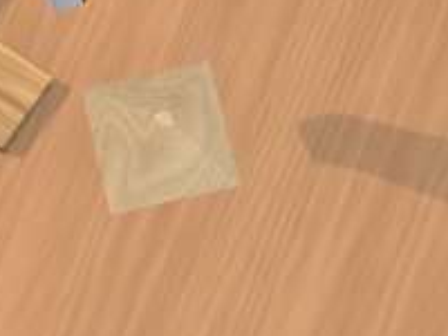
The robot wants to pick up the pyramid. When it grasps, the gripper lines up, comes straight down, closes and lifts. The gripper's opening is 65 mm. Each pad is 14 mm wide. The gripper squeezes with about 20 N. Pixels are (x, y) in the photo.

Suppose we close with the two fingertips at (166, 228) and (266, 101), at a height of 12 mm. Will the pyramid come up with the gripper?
No.
